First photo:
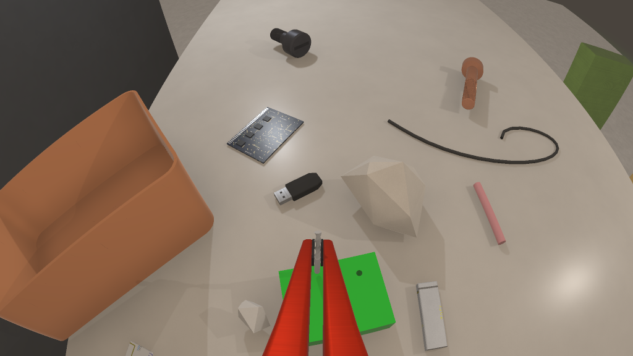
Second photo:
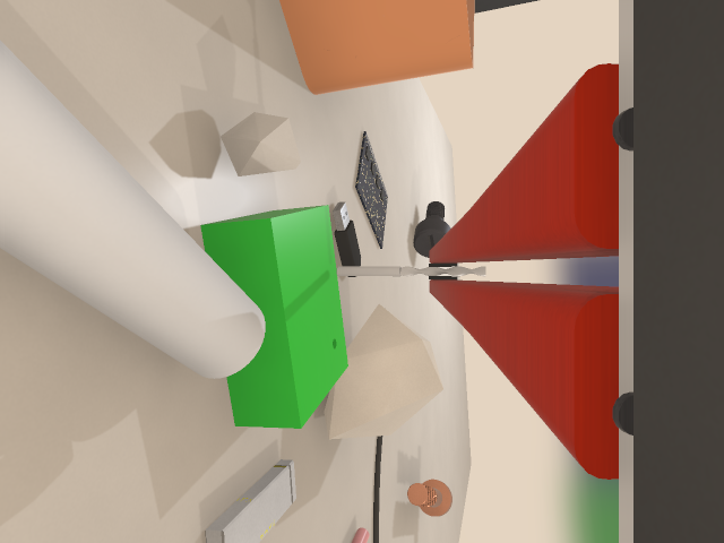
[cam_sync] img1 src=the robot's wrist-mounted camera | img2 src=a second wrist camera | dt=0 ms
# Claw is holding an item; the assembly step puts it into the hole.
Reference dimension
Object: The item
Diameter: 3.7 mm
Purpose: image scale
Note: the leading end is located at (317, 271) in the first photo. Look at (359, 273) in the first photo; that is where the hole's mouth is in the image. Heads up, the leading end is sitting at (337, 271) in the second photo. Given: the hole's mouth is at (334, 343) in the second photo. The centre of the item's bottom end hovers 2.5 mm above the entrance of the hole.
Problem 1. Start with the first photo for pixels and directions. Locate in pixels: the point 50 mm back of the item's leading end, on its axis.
(317, 237)
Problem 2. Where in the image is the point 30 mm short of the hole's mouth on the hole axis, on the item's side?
(363, 256)
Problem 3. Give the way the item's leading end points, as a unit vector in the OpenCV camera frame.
[0.00, 0.62, 0.78]
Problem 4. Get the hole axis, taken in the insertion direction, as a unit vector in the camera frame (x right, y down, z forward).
[0.05, 0.61, 0.79]
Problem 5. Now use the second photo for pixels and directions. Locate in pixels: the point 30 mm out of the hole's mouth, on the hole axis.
(411, 342)
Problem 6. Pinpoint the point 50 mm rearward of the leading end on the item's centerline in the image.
(470, 271)
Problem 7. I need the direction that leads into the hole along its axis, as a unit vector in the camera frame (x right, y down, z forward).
[-0.96, 0.06, 0.28]
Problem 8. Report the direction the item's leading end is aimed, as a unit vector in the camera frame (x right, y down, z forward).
[-0.96, 0.00, 0.26]
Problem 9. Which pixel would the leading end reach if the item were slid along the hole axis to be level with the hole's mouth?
(331, 271)
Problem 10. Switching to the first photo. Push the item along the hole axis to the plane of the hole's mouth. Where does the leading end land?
(317, 272)
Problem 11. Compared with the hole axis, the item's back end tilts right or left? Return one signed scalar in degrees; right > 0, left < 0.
+3
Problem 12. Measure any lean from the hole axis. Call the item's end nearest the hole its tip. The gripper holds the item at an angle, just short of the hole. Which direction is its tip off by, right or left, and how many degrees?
Left, 3 degrees
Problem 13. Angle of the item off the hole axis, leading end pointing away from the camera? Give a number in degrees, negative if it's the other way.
-1
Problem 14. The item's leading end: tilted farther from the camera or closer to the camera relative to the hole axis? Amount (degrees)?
closer, 1°
